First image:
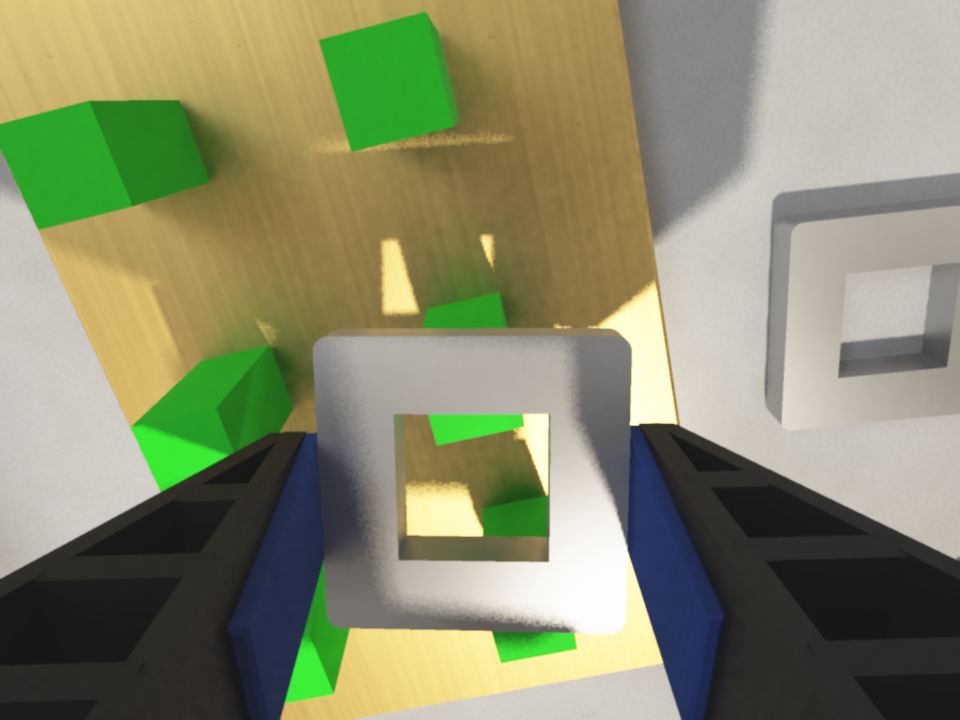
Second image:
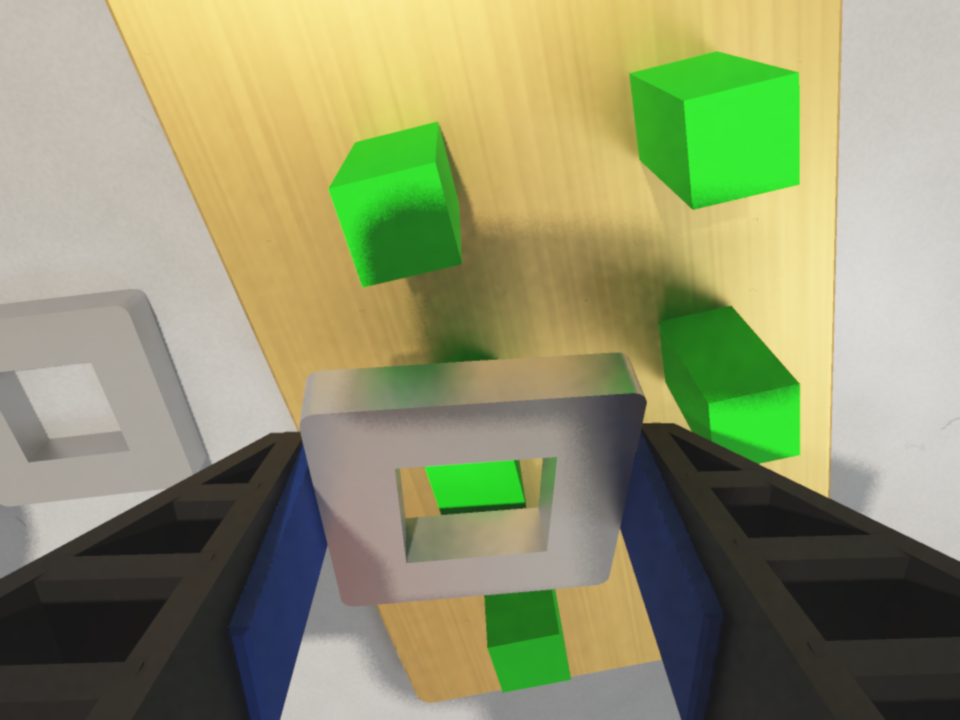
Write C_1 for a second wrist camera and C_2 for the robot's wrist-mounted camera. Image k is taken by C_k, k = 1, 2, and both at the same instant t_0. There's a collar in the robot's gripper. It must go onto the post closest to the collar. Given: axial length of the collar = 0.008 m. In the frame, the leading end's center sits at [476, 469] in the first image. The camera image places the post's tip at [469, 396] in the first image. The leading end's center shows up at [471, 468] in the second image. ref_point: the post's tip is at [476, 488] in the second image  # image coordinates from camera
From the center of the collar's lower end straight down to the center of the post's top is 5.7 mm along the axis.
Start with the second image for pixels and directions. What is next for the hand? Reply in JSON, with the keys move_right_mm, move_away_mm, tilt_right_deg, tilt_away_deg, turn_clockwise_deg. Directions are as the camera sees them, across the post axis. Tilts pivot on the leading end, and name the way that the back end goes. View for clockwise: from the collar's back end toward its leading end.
{"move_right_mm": 0.5, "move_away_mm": 8.4, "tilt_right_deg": -3, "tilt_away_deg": -11, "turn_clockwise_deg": -12}
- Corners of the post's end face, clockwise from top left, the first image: [413, 364], [504, 343], [524, 426], [436, 445]
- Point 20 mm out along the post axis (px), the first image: [467, 468]
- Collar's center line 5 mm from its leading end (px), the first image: [473, 482]
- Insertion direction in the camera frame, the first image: [0.00, -0.35, 0.94]
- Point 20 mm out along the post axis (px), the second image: [482, 594]
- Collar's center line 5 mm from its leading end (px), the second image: [475, 497]
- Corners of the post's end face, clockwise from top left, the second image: [423, 464], [509, 446], [527, 511], [445, 528]
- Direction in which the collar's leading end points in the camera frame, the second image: [-0.10, -0.63, 0.77]
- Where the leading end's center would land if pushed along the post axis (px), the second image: [470, 443]
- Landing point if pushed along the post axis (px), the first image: [476, 449]
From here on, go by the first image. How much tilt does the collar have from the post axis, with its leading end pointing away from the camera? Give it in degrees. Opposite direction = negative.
11
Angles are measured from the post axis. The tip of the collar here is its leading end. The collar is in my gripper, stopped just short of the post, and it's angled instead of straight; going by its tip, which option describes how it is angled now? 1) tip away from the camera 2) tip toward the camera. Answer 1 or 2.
1
